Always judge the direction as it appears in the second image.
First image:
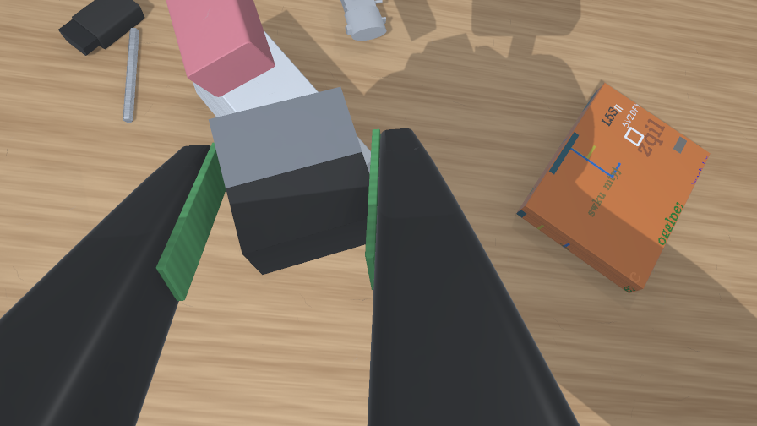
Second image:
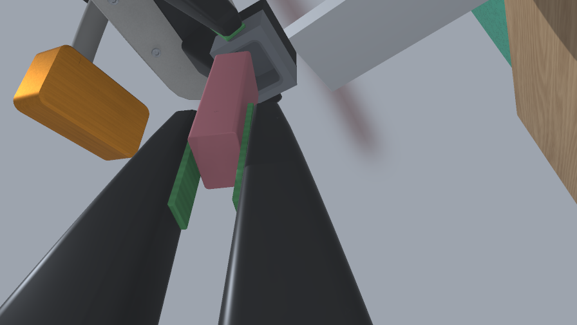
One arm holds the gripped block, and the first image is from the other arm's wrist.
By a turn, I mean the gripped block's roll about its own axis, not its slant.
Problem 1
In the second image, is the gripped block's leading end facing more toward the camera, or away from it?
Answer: Away
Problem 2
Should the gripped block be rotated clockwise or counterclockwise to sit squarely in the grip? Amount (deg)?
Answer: 0 degrees
